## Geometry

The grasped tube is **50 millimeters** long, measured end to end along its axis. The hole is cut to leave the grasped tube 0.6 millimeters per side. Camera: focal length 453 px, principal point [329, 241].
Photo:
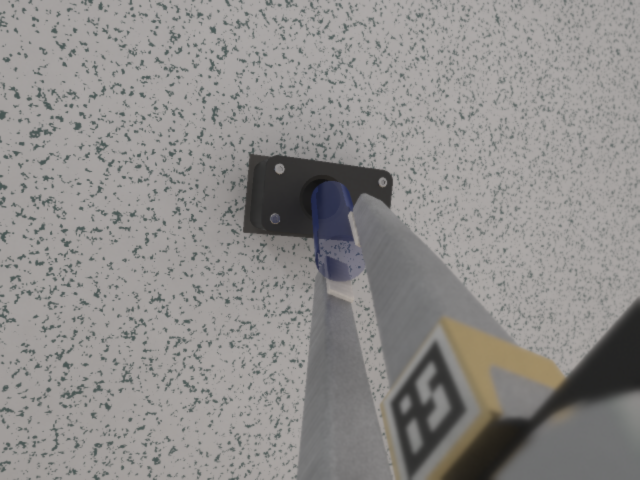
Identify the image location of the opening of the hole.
[322, 199]
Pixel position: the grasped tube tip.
[330, 199]
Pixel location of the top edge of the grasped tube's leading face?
[330, 182]
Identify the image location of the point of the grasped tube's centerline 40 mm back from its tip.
[338, 243]
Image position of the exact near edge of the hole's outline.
[303, 199]
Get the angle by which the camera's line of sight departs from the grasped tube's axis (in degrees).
21°
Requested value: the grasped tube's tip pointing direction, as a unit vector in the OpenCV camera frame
[-0.06, -0.43, 0.90]
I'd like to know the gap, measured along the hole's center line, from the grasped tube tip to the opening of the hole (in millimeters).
10.2 mm
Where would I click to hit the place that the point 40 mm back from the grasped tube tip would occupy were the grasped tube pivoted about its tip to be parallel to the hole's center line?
[372, 197]
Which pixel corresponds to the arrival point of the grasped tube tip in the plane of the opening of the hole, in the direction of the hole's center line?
[322, 199]
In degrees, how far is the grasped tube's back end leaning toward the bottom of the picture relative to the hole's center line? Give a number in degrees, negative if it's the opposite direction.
20
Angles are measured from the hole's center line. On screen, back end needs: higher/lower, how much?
Higher, 20°
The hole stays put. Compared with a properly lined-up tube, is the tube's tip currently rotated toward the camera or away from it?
The tip is rotated 16° away from the camera.
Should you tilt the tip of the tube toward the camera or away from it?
toward
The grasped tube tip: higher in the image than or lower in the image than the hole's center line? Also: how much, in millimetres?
lower, 0.1 mm
